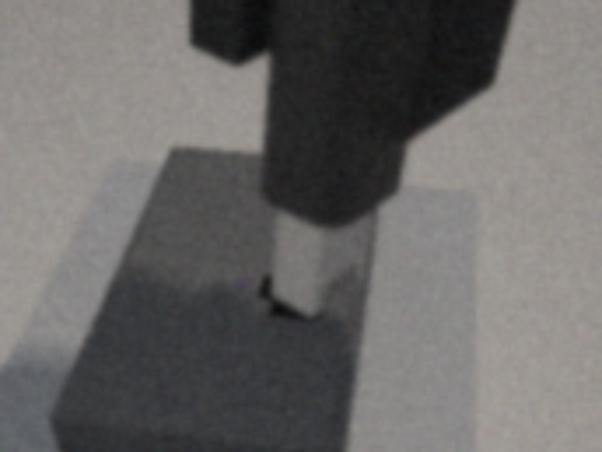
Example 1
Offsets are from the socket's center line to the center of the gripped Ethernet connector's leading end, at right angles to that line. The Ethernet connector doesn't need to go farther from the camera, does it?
Yes, it does.

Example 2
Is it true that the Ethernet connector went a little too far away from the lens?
No

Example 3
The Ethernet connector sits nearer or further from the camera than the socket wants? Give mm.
Nearer, 8 mm.

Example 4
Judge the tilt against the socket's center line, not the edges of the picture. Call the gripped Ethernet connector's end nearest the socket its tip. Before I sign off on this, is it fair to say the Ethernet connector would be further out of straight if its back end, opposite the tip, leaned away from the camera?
Yes

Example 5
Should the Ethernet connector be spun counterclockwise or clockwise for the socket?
Counterclockwise

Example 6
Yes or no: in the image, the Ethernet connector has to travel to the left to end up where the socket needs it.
Yes

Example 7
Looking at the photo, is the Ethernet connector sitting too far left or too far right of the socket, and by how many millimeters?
Too far right, 3 mm

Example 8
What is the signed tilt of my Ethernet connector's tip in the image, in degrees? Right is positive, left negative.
-4.4°

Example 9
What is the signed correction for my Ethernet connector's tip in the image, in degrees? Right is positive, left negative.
4.4°
